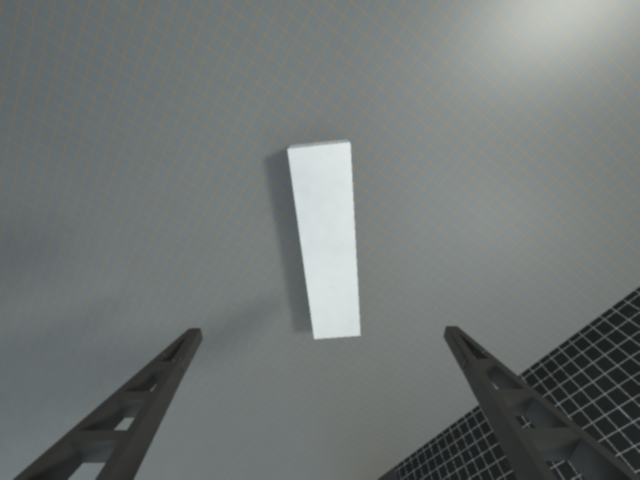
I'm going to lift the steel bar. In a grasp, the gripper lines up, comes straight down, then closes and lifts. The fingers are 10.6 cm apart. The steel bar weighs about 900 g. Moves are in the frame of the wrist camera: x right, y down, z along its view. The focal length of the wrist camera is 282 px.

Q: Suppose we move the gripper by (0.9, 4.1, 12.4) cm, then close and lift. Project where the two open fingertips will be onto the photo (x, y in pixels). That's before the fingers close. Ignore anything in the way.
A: (271, 333) and (392, 332)

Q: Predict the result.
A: The fingers miss it, and close on air.

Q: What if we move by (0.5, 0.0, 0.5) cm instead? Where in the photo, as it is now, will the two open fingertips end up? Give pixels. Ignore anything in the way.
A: (217, 330) and (449, 328)

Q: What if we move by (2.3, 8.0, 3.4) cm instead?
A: (267, 457) and (458, 456)

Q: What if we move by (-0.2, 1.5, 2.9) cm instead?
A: (220, 342) and (416, 341)

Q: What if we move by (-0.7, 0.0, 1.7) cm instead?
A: (201, 322) and (415, 320)

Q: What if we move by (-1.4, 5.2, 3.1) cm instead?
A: (199, 410) and (393, 409)

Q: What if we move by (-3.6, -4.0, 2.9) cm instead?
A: (158, 242) and (354, 240)

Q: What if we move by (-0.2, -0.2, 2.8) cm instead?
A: (220, 312) and (418, 310)

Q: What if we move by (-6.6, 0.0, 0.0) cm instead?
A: (51, 333) and (292, 331)
